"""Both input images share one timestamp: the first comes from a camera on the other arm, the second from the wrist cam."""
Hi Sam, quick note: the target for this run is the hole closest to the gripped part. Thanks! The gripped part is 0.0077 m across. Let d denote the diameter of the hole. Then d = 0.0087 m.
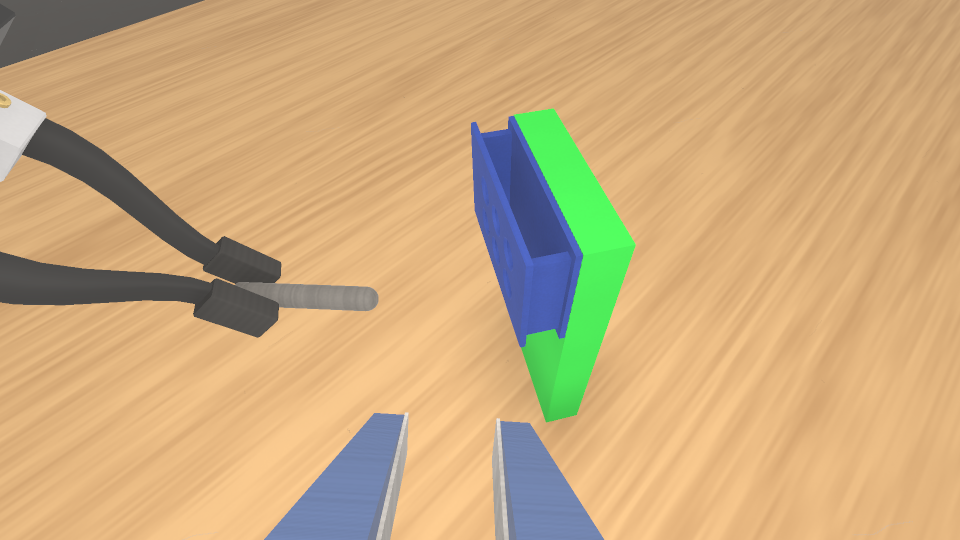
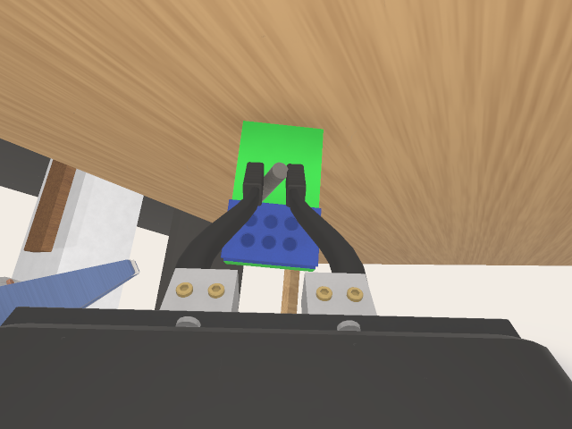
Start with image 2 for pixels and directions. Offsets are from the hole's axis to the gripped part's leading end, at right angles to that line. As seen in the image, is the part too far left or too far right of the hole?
Too far right
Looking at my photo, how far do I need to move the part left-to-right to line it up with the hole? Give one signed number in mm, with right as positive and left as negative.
-2.4 mm
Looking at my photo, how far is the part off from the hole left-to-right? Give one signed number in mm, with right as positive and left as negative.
+2.4 mm
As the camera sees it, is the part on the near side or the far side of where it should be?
the near side
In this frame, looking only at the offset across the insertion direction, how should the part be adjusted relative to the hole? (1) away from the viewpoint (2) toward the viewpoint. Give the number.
1
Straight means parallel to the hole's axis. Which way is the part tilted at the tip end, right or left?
Left
